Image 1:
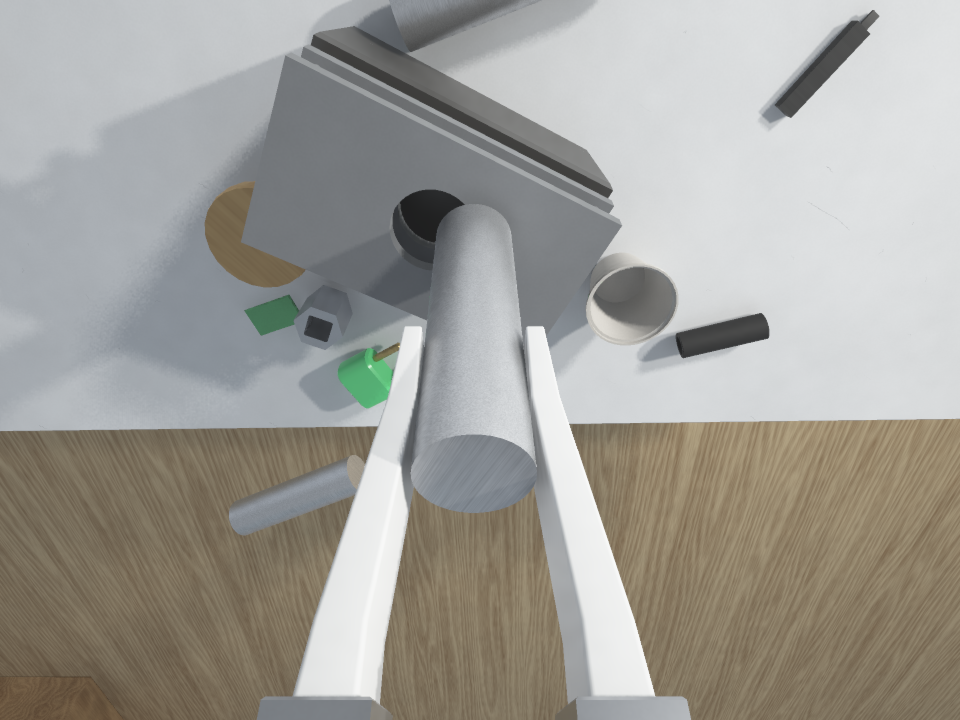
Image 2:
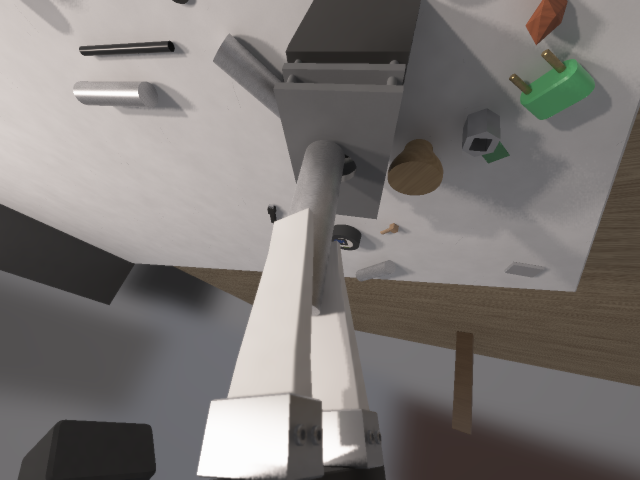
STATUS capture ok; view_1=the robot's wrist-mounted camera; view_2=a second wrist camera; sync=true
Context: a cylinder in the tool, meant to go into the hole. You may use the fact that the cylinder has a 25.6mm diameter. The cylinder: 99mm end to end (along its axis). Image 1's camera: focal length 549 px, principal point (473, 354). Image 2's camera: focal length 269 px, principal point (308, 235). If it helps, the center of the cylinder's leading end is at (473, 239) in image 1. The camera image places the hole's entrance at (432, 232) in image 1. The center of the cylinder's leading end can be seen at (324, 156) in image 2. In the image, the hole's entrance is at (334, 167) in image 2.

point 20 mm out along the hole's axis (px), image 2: (329, 191)
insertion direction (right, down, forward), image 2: [0.21, -0.87, 0.44]
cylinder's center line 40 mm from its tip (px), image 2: (314, 205)
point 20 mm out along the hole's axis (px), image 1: (425, 258)
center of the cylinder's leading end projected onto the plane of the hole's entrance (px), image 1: (474, 235)
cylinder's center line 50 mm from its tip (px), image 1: (473, 328)
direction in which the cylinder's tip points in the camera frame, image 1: [0.00, -0.65, 0.76]
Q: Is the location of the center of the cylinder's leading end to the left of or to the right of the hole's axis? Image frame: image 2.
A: left
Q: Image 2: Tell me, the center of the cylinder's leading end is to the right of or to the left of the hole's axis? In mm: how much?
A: left, 8.0 mm
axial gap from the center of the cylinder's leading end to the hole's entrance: 3.3 mm
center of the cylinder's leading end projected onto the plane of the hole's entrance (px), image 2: (325, 152)
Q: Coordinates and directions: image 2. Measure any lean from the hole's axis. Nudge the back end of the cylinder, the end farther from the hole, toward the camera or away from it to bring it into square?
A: Away from it
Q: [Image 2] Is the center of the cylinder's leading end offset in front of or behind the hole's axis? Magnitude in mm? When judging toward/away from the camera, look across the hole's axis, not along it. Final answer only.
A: in front, 11.9 mm
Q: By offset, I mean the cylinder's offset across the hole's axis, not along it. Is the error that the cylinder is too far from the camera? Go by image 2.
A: No
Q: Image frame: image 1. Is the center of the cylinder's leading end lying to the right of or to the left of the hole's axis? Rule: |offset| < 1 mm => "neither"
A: right
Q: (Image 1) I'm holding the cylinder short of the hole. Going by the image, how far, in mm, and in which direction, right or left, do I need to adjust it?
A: 14.3 mm, left
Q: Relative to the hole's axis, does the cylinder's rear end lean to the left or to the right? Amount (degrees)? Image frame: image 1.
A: right, 4°
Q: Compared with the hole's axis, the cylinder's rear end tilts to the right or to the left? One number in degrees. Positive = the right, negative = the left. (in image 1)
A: 4
